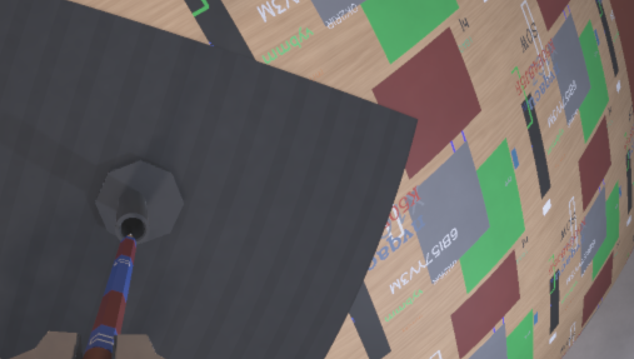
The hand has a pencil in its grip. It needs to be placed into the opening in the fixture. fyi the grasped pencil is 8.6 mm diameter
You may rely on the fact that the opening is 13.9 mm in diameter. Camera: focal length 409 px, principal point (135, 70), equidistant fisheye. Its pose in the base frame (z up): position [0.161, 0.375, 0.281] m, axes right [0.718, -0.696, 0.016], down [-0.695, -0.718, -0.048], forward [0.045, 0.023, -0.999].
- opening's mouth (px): (132, 229)
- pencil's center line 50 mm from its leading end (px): (123, 265)
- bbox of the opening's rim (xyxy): [120, 217, 144, 240]
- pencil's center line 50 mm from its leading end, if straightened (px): (131, 272)

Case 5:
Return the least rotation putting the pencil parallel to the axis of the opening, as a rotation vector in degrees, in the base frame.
[6, 0, 0]
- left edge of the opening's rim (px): (120, 229)
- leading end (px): (130, 234)

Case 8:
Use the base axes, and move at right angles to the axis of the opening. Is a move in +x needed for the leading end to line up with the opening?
yes

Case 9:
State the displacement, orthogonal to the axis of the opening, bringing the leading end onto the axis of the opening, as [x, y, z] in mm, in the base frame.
[2.6, 1.2, 0.0]
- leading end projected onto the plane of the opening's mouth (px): (130, 233)

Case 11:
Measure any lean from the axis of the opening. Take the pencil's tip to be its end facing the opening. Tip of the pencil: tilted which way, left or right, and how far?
4° to the right

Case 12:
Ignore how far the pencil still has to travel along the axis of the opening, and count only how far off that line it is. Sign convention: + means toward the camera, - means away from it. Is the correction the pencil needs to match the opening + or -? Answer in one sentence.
The correction is +.

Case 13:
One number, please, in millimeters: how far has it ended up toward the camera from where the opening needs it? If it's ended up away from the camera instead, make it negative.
-2.7 mm

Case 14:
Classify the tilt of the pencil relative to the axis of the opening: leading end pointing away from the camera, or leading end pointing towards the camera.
away
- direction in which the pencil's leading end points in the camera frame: [0.05, 0.11, 0.99]
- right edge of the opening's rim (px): (144, 229)

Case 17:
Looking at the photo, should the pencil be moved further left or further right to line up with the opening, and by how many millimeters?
Further right, 1.1 mm
